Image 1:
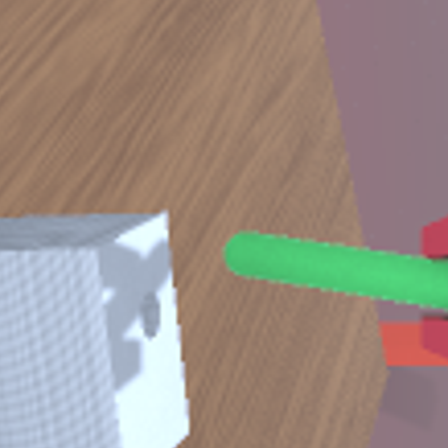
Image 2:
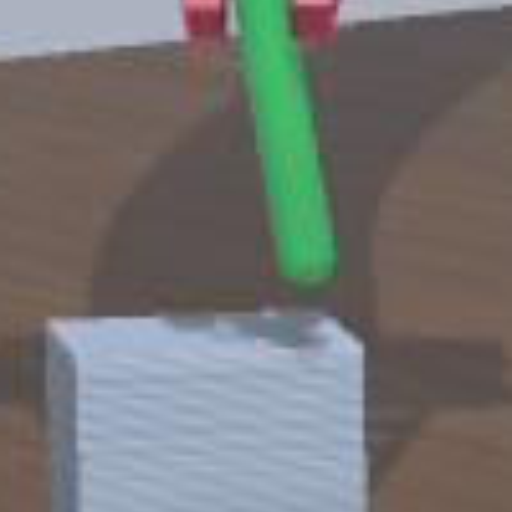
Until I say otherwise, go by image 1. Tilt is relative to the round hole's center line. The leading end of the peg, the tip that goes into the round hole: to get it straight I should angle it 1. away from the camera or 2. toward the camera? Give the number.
2
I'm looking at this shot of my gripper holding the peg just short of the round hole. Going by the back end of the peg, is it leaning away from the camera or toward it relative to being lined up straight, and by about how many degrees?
Toward the camera, 4°
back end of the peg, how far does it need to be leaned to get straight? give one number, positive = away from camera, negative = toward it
+4°
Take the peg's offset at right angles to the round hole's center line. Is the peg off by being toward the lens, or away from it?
Away from the lens, 9 mm.
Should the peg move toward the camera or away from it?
toward
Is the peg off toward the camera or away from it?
away
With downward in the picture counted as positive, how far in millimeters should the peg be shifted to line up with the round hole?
+9 mm
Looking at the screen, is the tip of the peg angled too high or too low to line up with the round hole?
Too high
